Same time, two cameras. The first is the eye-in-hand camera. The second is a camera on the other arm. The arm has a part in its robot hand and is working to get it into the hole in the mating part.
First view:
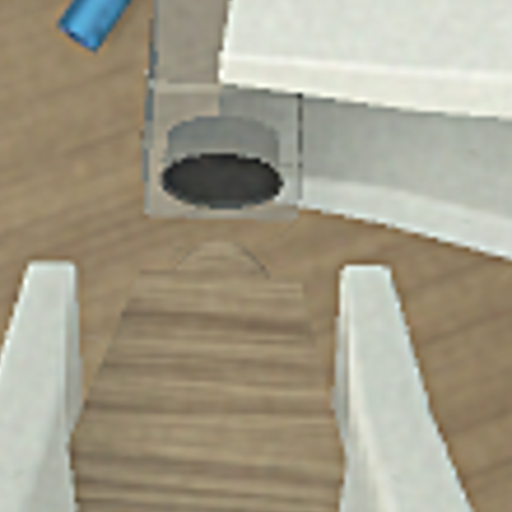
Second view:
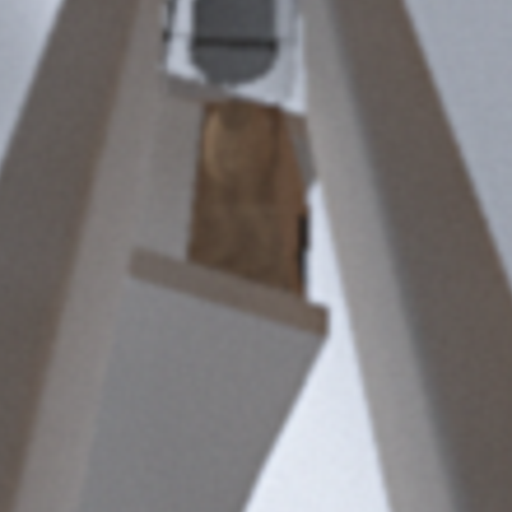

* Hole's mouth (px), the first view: [221, 181]
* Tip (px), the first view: [222, 250]
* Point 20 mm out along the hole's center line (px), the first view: [213, 342]
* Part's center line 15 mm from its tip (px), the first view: [213, 380]
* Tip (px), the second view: [236, 113]
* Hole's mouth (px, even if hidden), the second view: [233, 46]
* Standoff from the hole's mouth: 8.6 mm
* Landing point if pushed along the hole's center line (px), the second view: [236, 49]
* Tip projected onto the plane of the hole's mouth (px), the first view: [225, 184]

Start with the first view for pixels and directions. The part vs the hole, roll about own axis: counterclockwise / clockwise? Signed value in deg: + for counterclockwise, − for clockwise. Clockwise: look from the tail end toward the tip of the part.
0

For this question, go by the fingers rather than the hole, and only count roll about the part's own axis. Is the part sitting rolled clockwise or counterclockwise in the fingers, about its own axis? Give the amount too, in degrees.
0°

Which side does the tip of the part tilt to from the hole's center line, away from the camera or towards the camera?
Towards

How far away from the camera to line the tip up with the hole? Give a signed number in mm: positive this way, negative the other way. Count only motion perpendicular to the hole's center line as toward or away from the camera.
-0.4

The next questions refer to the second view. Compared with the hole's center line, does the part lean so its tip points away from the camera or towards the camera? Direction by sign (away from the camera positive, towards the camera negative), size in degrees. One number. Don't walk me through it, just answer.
-1
